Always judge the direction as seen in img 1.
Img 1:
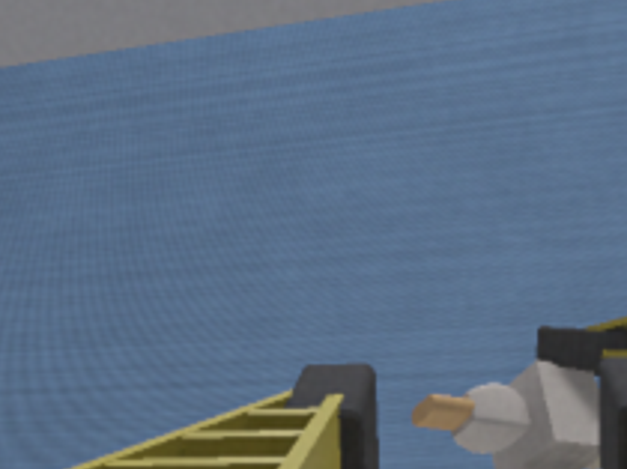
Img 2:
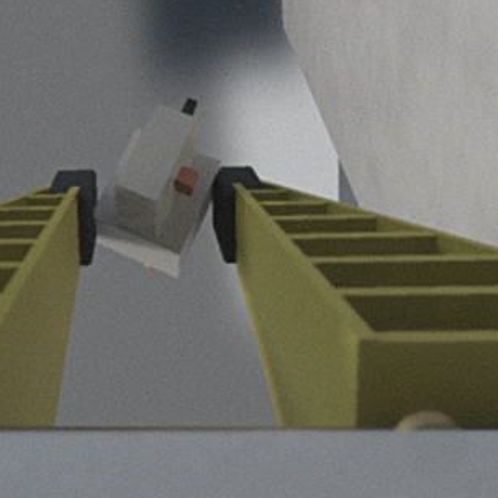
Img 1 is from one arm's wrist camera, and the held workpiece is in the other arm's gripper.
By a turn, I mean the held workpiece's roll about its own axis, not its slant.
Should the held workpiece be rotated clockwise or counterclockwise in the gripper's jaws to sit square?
clockwise

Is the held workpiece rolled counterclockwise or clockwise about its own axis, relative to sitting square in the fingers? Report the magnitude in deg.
26° counterclockwise
